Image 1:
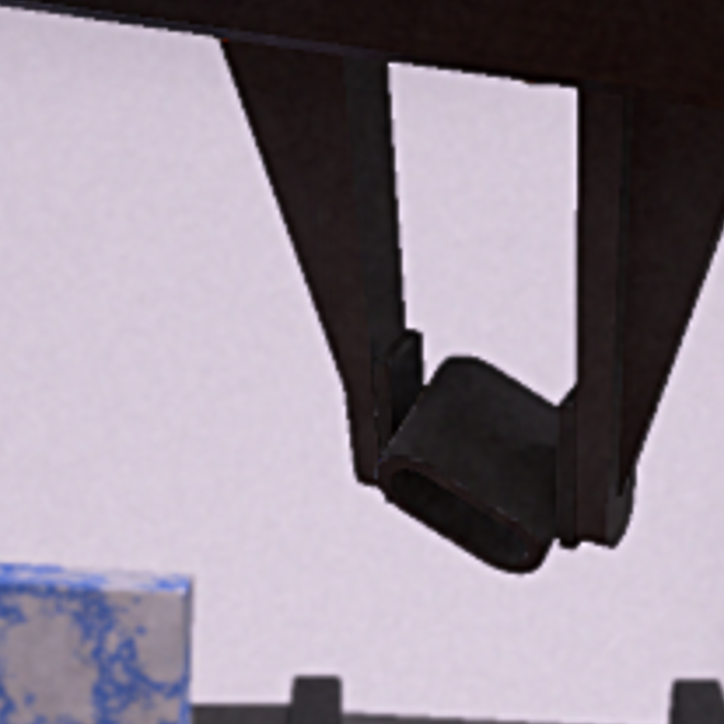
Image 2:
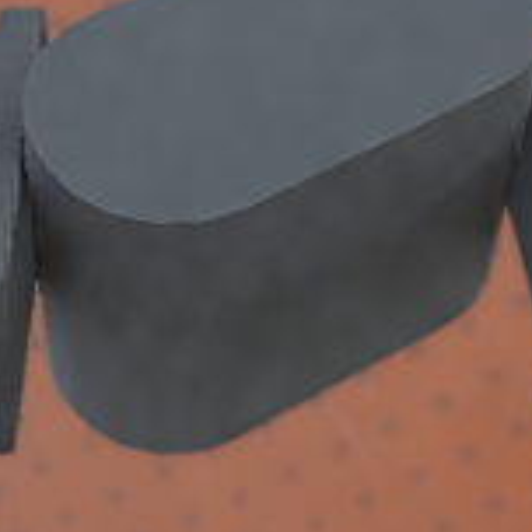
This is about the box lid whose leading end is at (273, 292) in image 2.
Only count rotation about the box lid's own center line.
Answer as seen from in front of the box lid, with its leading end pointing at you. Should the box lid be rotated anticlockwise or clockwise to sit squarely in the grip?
Anticlockwise

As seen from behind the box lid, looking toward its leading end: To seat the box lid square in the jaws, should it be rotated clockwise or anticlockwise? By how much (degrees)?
31° clockwise

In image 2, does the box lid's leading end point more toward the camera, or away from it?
Away

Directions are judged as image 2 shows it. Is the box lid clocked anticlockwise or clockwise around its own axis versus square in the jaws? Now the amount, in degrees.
31° anticlockwise

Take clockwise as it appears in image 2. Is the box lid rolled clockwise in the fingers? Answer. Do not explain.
No

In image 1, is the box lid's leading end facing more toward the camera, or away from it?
Toward
